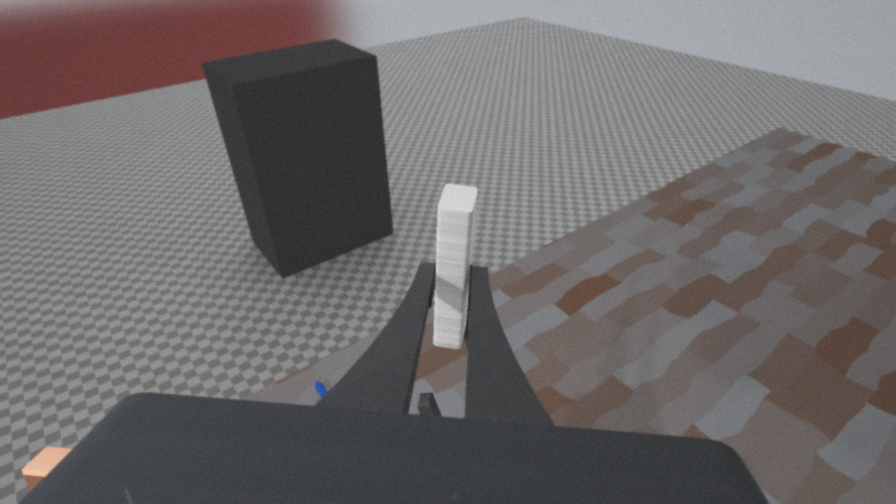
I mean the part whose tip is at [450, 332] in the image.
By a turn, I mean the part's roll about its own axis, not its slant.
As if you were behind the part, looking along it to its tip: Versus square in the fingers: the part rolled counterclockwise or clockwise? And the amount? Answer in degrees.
6° clockwise
